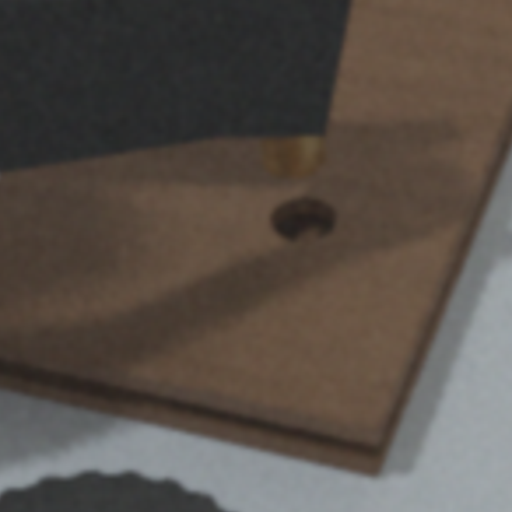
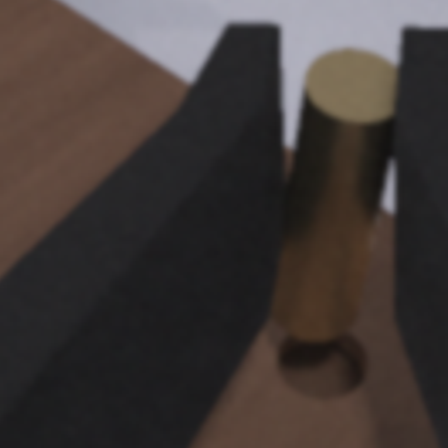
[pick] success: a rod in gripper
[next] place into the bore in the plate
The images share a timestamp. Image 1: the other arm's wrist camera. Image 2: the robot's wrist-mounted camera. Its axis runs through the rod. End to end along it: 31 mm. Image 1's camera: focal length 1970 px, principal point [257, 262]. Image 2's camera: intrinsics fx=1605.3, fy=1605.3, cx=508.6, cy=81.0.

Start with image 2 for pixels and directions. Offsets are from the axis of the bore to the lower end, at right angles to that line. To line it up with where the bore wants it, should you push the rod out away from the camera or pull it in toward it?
Push out
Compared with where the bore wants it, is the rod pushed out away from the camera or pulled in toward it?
Pulled in
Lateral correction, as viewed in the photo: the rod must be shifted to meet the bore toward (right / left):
Right
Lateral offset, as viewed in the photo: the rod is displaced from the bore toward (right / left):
Left
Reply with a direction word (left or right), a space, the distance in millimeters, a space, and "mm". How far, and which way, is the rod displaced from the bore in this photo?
left 2.0 mm
